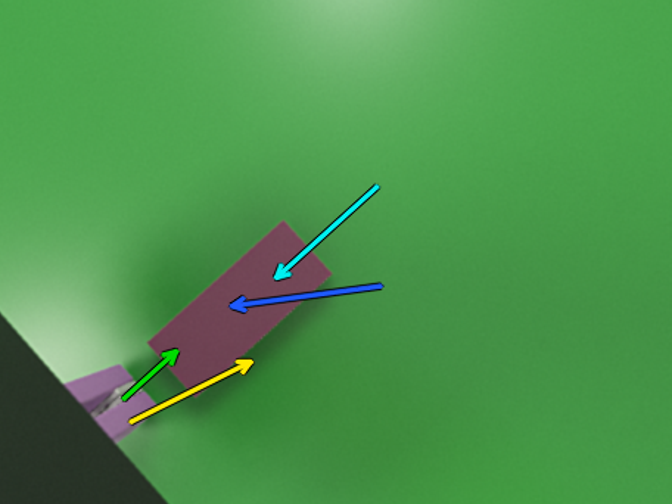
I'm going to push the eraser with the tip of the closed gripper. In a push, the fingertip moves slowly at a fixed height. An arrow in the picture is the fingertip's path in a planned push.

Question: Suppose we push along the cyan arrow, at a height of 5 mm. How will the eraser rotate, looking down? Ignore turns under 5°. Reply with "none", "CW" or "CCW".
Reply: none
